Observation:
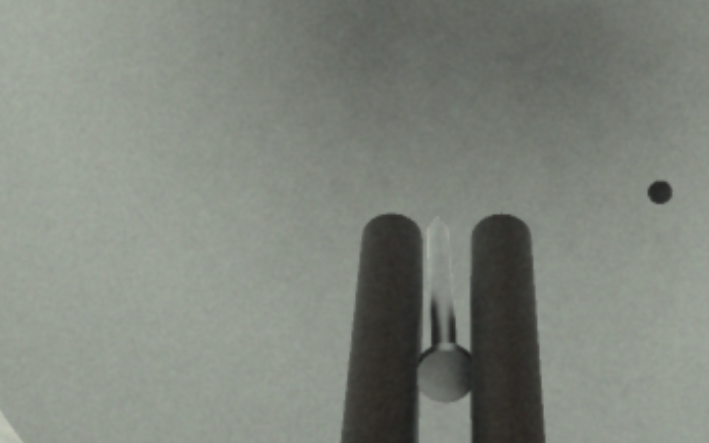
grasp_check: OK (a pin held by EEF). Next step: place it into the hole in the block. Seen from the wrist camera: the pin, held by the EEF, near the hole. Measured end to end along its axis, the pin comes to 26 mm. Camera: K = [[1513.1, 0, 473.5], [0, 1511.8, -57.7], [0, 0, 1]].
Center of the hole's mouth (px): (660, 192)
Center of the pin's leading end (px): (436, 218)
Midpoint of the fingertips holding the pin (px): (446, 281)
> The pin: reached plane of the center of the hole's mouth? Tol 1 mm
No
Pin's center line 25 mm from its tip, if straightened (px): (427, 346)
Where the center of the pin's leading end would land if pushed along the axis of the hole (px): (442, 141)
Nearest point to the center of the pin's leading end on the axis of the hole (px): (687, 275)
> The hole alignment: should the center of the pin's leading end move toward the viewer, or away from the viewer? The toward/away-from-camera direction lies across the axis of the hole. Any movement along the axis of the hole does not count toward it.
Away
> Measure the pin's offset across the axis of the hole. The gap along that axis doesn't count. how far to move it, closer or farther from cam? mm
farther, 8.5 mm
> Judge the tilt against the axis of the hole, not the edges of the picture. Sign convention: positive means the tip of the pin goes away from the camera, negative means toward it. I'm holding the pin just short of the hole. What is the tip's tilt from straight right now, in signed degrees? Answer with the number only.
-4
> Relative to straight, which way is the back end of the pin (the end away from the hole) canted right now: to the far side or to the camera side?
Far side
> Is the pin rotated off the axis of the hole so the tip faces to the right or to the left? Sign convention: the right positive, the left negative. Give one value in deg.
-2
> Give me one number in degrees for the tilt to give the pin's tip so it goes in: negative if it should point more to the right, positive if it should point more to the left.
-2°
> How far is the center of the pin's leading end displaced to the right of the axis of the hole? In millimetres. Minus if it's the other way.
-21.3
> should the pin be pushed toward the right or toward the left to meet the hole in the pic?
toward the right
